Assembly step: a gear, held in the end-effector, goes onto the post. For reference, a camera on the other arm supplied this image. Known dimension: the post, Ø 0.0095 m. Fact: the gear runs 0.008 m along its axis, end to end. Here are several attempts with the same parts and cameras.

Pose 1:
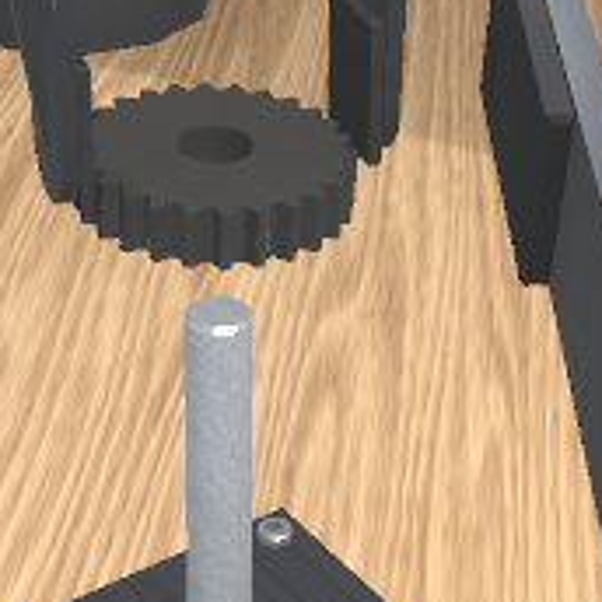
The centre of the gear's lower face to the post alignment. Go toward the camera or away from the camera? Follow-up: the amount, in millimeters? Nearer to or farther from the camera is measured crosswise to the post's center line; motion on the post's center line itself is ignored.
1.5 mm toward
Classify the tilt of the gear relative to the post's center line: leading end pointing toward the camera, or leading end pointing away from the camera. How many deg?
1.0° toward
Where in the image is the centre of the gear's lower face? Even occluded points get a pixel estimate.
(212, 197)
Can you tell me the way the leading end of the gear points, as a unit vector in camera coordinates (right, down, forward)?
[-0.03, 0.92, 0.39]
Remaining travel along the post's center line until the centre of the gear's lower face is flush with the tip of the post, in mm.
16.9 mm

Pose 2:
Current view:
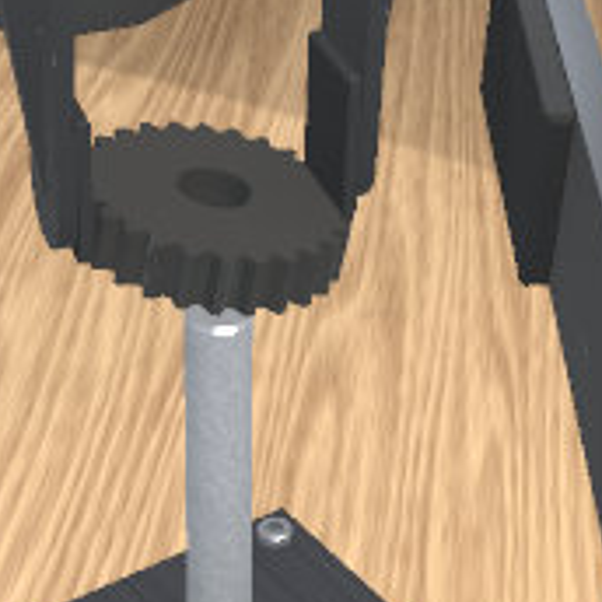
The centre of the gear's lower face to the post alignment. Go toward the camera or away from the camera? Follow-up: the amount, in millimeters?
0.6 mm toward
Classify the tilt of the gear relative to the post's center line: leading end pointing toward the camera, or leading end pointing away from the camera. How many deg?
1.3° toward
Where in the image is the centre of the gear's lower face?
(203, 239)
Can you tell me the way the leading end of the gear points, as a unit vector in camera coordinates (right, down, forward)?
[-0.17, 0.91, 0.39]
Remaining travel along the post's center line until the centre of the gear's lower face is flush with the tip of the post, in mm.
11.0 mm

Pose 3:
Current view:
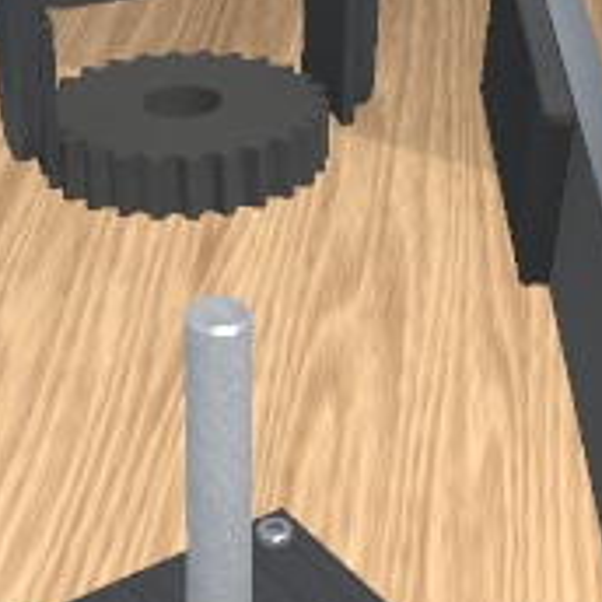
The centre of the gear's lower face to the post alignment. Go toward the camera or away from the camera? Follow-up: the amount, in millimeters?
2.2 mm away
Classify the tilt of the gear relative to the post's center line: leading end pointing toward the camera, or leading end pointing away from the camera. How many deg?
4.9° toward
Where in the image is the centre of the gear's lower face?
(183, 158)
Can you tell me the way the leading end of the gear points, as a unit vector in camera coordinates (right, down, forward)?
[0.04, 0.94, 0.33]
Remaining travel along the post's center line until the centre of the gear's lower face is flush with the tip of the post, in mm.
24.9 mm

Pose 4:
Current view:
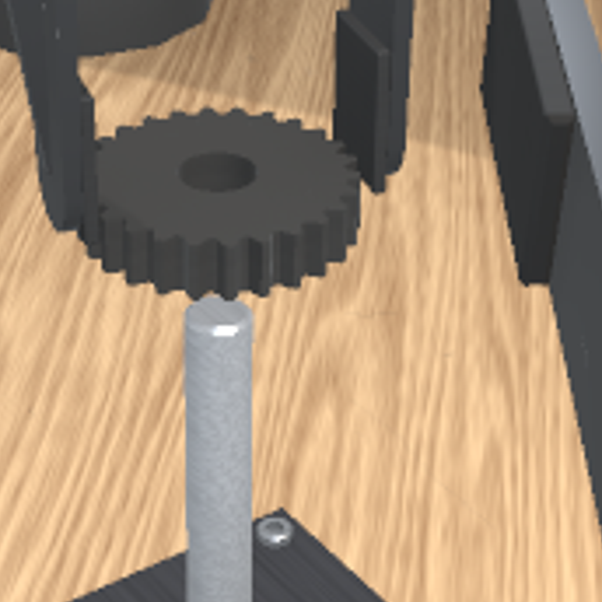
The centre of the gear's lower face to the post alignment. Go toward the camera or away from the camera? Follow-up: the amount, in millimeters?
0.0 mm
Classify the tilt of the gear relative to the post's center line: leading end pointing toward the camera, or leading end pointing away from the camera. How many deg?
0.0°
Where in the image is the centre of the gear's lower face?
(217, 224)
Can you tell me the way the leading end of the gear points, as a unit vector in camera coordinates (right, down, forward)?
[0.01, 0.91, 0.41]
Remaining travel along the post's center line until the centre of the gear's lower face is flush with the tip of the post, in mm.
13.7 mm

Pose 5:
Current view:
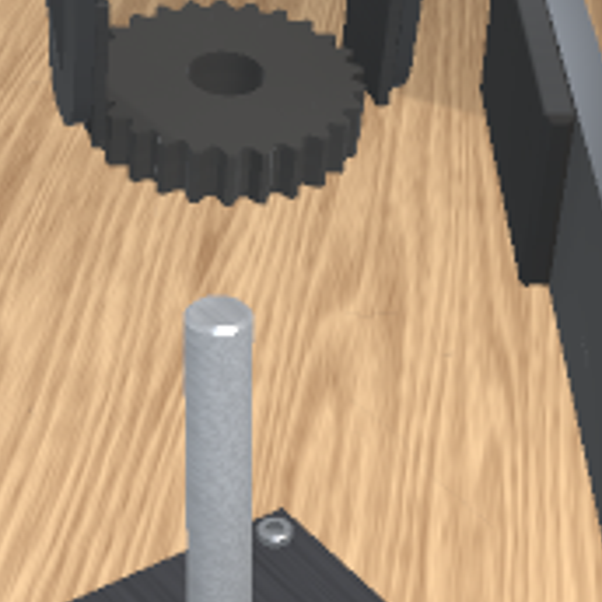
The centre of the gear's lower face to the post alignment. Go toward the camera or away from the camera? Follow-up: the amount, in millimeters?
10.5 mm toward
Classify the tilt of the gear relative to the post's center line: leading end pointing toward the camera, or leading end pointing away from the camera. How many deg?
7.4° away
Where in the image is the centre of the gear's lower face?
(222, 121)
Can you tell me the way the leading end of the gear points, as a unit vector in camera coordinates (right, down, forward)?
[-0.05, 0.85, 0.52]
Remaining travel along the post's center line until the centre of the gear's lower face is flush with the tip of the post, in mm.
23.6 mm

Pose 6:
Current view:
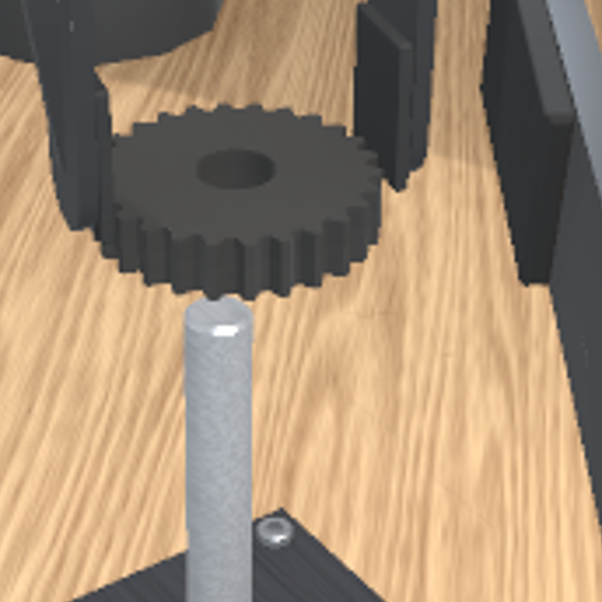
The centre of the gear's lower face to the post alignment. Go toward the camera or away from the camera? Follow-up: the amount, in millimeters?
5.3 mm away
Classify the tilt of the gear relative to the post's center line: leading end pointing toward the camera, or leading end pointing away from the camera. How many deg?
0.1° away
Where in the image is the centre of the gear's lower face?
(235, 222)
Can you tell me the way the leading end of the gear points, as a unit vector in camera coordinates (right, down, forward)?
[0.02, 0.91, 0.41]
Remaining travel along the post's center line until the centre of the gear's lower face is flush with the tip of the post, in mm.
17.0 mm

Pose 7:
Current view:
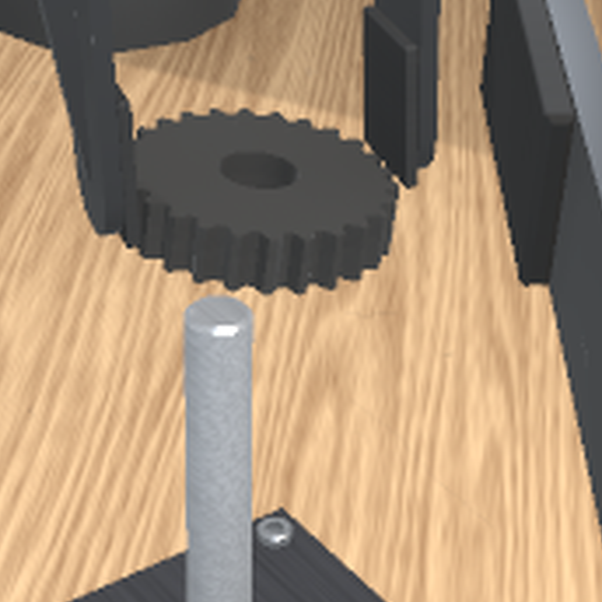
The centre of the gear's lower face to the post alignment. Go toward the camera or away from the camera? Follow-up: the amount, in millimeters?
1.8 mm toward
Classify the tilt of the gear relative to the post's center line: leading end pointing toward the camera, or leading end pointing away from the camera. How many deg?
2.1° toward
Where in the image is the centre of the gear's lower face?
(251, 222)
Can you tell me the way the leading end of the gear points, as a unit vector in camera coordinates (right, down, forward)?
[-0.09, 0.92, 0.38]
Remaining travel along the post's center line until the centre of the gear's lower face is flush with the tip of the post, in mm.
12.9 mm

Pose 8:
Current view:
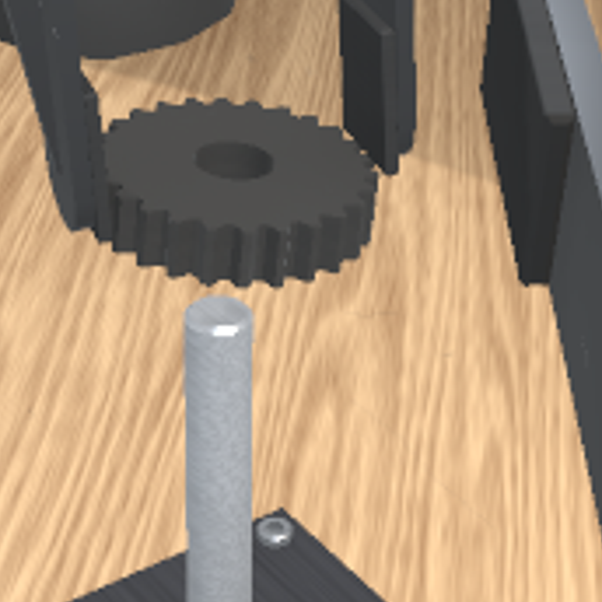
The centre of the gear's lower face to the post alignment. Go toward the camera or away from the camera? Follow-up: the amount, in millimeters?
3.3 mm away
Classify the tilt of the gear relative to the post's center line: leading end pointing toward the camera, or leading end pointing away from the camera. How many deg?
1.5° toward
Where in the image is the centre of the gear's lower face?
(228, 214)
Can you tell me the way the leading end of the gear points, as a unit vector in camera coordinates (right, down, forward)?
[-0.07, 0.92, 0.39]
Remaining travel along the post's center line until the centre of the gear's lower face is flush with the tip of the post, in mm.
17.1 mm
